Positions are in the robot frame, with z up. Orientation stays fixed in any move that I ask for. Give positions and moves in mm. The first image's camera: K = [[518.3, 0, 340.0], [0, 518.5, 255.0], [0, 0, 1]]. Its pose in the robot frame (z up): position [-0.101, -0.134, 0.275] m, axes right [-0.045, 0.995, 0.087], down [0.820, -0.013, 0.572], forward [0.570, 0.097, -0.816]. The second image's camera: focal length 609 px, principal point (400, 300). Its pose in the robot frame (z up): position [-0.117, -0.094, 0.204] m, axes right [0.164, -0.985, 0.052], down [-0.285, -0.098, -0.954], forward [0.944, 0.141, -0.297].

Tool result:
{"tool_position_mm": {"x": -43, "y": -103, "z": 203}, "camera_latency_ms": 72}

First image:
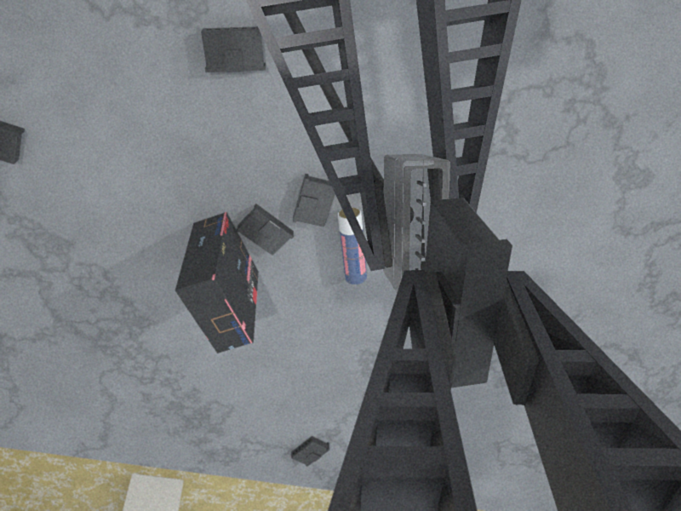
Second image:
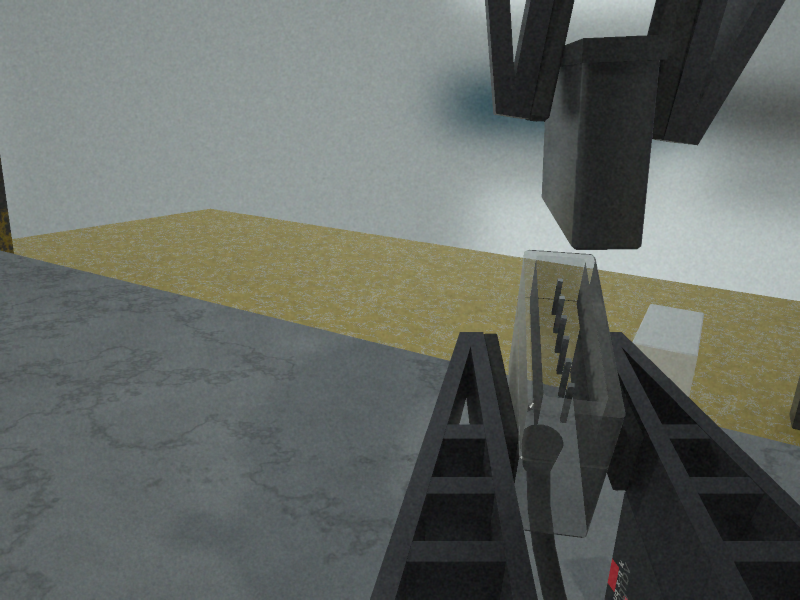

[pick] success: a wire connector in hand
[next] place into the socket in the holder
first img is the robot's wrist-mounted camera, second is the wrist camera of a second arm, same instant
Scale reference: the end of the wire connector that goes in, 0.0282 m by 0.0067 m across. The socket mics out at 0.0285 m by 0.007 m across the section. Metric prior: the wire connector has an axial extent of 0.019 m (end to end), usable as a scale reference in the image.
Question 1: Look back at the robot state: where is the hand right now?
{"x": -43, "y": -103, "z": 203}
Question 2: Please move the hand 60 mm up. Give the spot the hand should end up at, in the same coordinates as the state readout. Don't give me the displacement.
{"x": -43, "y": -103, "z": 263}
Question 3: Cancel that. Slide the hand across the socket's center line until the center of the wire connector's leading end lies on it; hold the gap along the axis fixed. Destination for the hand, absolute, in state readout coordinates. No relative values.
{"x": -46, "y": -103, "z": 202}
